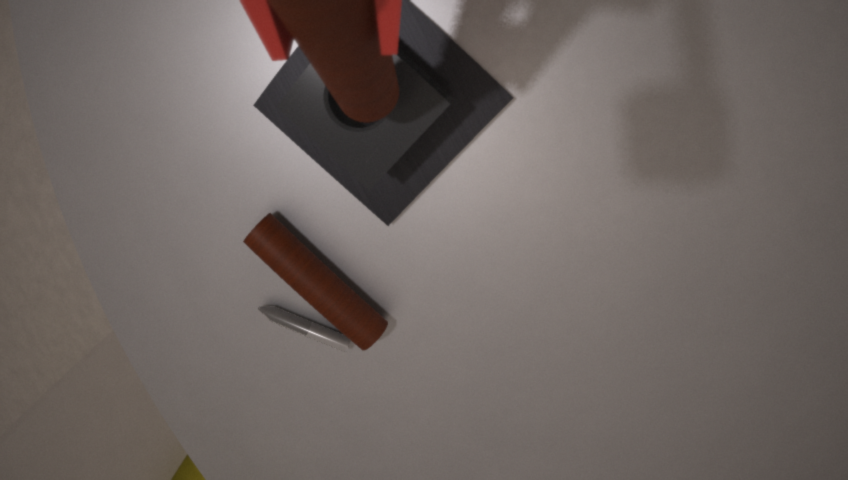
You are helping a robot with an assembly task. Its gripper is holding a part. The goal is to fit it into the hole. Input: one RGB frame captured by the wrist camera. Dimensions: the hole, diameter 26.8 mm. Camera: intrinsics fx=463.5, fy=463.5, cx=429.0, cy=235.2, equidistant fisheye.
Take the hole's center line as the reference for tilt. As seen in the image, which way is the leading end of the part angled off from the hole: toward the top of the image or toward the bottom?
bottom
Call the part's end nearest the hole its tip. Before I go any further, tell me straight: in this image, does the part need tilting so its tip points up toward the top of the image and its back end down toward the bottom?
Yes
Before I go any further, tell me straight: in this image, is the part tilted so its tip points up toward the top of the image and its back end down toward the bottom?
No
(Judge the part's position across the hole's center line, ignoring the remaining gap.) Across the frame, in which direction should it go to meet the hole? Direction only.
left
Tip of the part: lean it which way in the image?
Right
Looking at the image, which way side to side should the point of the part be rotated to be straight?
Right
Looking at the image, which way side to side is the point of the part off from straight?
Left
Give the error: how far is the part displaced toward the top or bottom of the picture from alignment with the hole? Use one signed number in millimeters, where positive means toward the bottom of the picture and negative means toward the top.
-3.0 mm
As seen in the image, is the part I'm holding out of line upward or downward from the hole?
upward
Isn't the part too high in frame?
Yes
